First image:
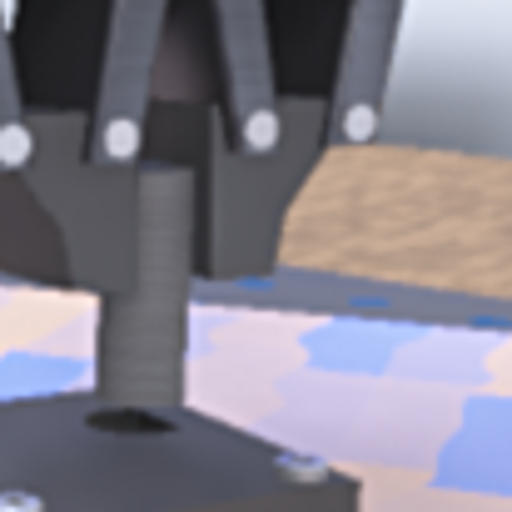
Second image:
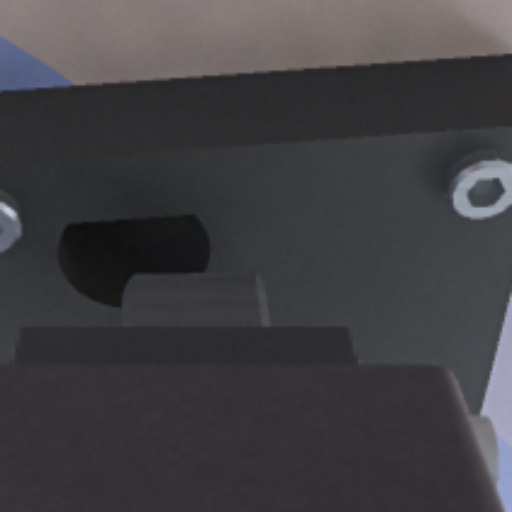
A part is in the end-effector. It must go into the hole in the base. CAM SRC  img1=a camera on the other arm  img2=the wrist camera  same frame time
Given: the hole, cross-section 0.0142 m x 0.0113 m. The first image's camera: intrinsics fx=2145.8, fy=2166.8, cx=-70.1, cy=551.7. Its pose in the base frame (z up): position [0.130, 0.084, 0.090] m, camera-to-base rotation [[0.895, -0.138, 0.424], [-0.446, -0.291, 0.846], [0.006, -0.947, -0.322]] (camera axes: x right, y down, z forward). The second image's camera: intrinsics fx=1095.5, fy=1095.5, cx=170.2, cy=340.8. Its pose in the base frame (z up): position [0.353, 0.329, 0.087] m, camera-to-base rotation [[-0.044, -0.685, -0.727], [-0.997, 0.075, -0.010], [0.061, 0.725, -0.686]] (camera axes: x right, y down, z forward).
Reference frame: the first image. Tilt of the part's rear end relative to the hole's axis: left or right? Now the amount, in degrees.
0 deg

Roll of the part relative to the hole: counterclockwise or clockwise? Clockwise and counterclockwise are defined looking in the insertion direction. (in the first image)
clockwise

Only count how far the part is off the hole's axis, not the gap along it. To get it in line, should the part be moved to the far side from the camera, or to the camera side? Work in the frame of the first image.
To the far side from the camera, 5 mm.

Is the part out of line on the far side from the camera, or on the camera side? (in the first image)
On the camera side, 5 mm.

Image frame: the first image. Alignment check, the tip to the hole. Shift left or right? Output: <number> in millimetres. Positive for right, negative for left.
-1

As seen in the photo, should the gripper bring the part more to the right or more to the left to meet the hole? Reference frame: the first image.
It should bring it more to the left.

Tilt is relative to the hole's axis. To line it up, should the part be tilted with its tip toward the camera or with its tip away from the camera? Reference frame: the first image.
Tilt it 2° with its tip away from the camera.

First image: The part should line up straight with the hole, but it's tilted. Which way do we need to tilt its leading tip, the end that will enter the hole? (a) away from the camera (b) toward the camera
a
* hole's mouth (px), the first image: (134, 421)
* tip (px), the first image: (141, 396)
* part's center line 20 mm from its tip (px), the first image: (147, 248)
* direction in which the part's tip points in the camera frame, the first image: [-0.01, 0.96, 0.29]
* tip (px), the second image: (194, 304)
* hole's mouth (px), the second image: (134, 254)
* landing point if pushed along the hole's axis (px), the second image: (190, 267)
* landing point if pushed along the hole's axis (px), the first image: (140, 431)
